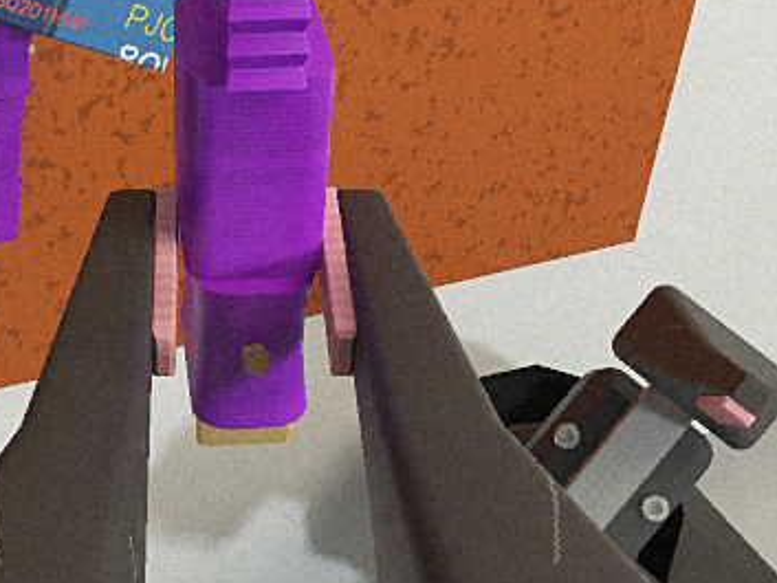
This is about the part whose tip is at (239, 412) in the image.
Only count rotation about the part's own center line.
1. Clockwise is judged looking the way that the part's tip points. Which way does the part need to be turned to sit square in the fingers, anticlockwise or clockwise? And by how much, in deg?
clockwise, 5°
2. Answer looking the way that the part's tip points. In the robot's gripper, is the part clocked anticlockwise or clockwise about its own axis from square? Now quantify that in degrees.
anticlockwise, 5°
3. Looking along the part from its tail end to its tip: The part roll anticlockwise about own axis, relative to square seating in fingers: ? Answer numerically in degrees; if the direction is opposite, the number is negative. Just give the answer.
5
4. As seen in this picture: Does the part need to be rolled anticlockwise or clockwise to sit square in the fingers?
clockwise
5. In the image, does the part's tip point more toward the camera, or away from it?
away
